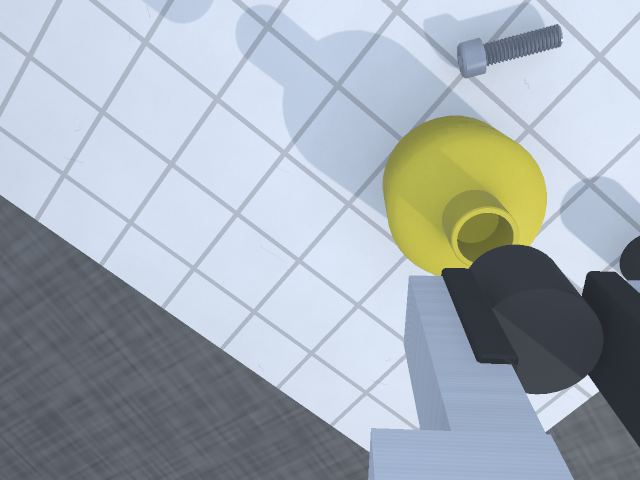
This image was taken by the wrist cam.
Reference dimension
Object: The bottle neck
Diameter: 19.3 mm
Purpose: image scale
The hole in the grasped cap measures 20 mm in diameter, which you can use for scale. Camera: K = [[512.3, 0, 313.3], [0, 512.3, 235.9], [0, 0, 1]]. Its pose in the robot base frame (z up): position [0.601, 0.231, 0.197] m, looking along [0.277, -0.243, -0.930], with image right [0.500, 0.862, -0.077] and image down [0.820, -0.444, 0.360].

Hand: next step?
Swing the grasped cap's rear end 4 deg right and 3 deg down in the image, pivoting on its leading end. Move the grasped cap 2.0 mm left and 5.0 mm up in the image. Then guide it straight on.
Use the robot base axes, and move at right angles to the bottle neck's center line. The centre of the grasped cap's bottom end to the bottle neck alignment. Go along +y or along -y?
+y
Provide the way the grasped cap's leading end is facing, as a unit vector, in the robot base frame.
[0.08, 0.04, -1.00]
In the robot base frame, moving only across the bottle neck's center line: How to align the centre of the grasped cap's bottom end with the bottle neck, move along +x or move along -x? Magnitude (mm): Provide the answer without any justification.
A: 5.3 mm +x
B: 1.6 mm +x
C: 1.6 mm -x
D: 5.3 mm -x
D
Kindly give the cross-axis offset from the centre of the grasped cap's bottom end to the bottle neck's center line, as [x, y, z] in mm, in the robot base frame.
[-5.3, 0.8, 0.0]
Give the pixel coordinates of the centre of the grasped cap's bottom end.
[511, 289]
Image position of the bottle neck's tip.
[485, 238]
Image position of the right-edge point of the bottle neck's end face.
[519, 239]
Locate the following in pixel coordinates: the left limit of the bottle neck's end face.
[451, 237]
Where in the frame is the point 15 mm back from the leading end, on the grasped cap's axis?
[525, 317]
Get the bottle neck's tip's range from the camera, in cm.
15.5 cm
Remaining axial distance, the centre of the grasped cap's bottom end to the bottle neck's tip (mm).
21.8 mm
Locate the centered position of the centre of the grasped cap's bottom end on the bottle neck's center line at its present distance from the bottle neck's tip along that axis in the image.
[505, 271]
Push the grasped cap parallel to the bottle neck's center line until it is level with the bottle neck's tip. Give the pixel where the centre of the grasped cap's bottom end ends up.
[490, 255]
